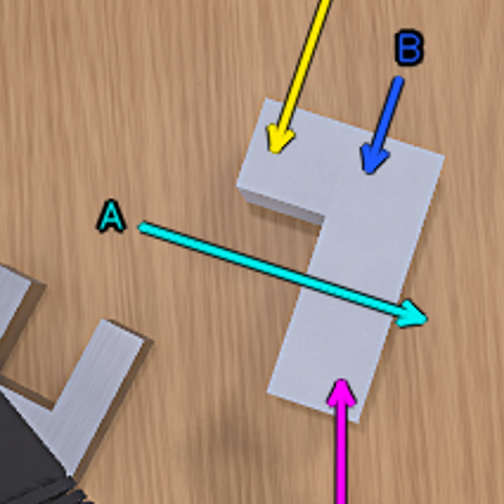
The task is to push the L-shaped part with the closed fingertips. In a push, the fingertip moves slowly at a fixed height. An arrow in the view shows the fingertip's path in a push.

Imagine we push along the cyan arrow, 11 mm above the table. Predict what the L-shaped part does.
It slides, and turns counterclockwise by about 50° (seen from above).
